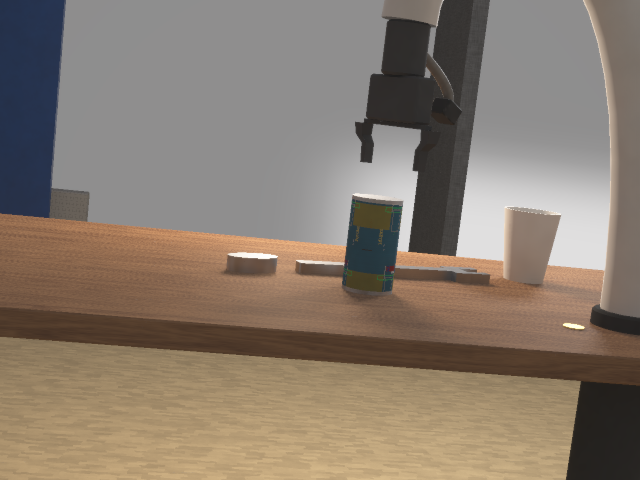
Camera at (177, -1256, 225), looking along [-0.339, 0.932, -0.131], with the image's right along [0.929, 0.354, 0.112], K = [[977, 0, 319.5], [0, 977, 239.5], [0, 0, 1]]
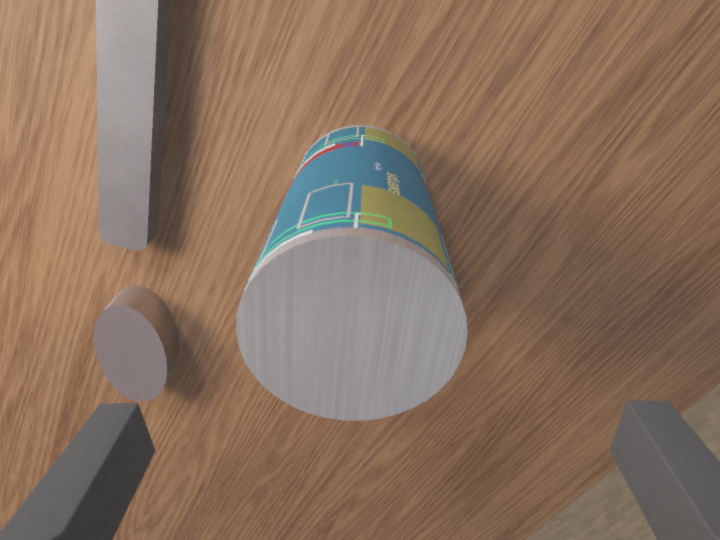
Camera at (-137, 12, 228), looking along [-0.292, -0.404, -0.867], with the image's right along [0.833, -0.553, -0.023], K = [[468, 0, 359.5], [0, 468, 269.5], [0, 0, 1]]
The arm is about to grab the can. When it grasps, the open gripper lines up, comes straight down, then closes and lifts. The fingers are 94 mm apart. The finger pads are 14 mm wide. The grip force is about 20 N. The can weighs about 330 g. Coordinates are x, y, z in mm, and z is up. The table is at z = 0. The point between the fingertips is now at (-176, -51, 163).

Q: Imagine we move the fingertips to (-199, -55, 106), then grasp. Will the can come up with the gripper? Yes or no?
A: Yes
